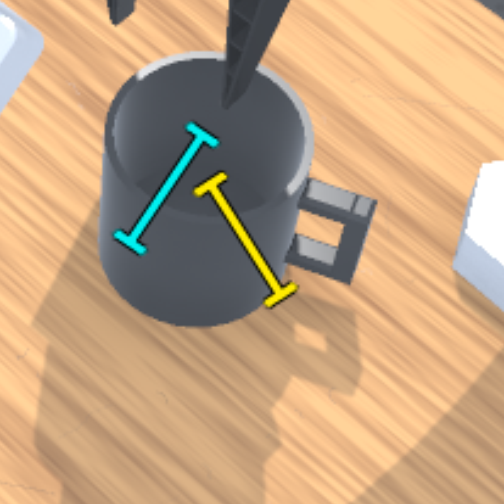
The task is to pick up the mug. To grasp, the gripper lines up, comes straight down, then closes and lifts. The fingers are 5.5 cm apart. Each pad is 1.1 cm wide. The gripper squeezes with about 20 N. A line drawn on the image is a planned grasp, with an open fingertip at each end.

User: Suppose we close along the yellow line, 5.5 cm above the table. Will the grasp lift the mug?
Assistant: Yes.
